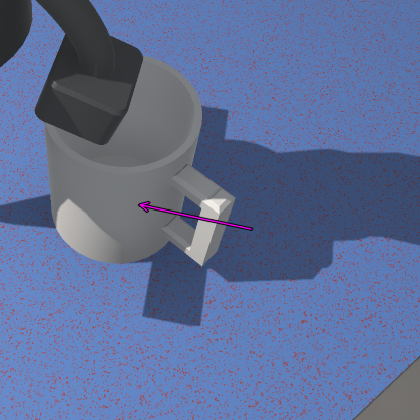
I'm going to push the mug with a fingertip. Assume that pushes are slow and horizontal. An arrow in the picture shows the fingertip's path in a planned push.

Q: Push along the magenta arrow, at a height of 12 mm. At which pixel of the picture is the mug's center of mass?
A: (127, 176)

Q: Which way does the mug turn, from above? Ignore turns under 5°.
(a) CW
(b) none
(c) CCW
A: b
